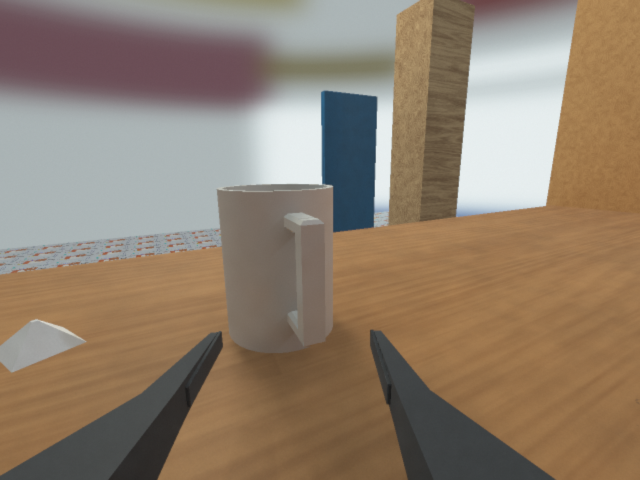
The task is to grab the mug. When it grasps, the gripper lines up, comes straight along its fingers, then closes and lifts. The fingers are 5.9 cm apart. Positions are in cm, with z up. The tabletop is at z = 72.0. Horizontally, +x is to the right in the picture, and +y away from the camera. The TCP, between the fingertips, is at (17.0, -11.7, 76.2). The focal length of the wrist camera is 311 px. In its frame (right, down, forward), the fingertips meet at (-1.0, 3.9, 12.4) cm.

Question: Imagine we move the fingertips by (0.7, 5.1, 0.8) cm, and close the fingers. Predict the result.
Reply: It's held firmly, and lifts cleanly.
